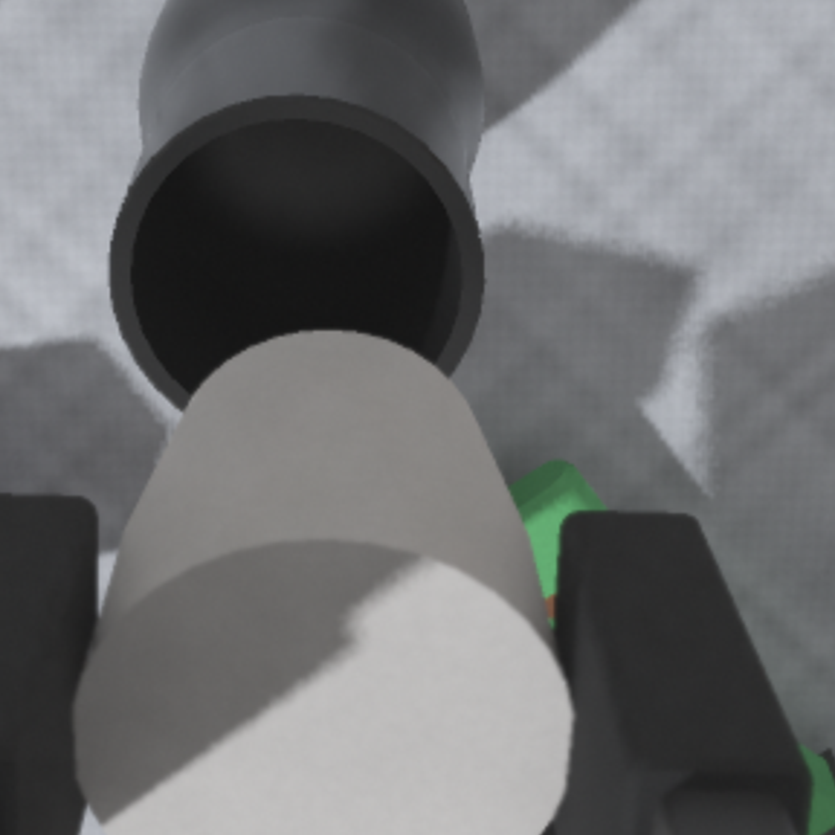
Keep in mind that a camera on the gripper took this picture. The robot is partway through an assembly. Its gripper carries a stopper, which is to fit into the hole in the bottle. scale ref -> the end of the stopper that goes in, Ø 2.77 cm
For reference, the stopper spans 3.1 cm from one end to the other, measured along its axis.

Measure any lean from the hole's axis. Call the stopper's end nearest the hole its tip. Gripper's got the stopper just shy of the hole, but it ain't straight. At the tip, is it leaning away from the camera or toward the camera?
Toward
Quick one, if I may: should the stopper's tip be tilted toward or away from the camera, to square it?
Away
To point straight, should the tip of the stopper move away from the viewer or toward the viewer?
away
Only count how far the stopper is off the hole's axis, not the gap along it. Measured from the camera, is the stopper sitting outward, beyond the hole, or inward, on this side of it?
Outward
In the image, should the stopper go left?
Yes
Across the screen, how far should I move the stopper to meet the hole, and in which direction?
3 mm to the left
